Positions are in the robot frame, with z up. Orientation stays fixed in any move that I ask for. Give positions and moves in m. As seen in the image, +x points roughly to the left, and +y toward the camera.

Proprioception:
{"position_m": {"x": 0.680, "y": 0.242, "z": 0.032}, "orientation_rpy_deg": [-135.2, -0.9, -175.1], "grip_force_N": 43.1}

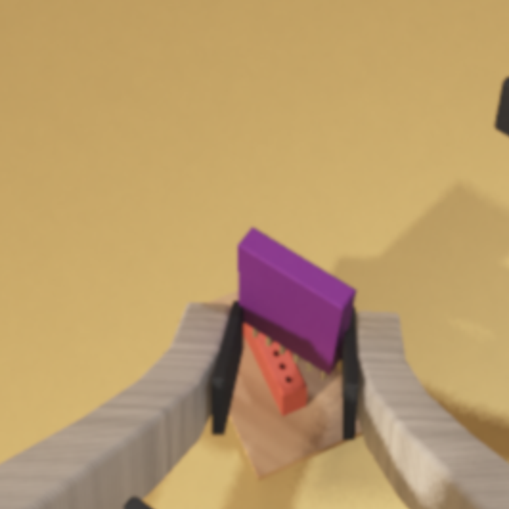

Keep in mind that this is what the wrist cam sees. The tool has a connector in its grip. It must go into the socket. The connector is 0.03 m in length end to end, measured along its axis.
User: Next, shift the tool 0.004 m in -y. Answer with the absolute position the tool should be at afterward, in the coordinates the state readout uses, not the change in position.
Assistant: {"x": 0.680, "y": 0.238, "z": 0.032}
